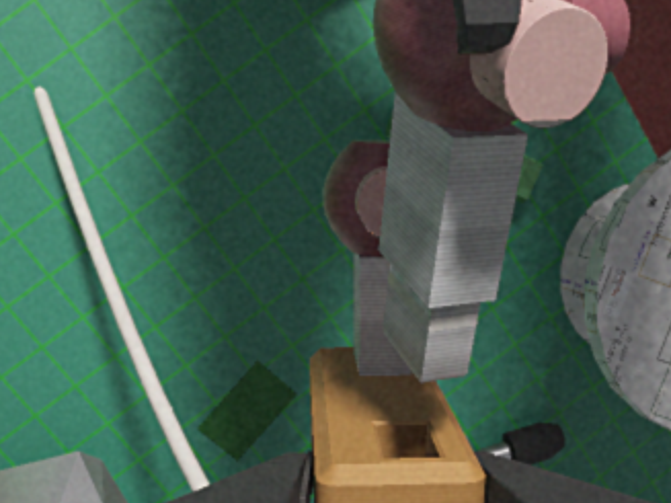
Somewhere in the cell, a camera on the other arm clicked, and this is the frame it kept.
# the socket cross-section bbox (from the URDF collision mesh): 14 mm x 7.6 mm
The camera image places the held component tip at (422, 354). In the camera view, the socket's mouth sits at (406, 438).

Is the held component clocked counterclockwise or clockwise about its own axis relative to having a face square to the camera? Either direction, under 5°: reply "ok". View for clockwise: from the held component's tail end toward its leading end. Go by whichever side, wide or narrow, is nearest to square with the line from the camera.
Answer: Counterclockwise

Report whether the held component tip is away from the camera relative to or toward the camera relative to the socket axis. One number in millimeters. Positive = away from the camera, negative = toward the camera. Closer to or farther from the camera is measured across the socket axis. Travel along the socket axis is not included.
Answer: -1.3

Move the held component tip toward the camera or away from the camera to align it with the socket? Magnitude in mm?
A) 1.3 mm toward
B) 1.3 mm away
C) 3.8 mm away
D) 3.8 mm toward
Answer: B

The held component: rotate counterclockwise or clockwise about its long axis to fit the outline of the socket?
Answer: Clockwise

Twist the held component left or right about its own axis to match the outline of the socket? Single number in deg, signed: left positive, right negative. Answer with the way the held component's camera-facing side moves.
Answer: 18

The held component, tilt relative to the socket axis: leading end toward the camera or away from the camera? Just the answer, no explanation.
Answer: Away

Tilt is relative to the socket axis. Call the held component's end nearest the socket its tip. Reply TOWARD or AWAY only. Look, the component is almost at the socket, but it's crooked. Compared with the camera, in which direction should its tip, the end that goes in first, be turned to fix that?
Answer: TOWARD

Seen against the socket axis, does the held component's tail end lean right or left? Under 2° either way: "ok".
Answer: Right

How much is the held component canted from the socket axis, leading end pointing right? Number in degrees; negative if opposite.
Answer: -6

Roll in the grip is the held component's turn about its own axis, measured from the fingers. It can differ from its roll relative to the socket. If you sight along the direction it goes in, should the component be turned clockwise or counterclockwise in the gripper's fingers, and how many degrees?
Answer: Clockwise, 20 degrees

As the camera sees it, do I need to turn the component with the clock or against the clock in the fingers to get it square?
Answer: with

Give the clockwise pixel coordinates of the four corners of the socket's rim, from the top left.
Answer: (375, 422), (426, 421), (441, 456), (384, 457)

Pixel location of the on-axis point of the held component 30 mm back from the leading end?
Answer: (455, 132)

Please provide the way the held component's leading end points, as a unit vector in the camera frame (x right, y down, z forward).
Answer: [-0.09, 0.81, 0.58]

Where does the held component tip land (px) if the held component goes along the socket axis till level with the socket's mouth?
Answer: (420, 441)

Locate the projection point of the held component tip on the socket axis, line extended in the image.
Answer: (408, 351)
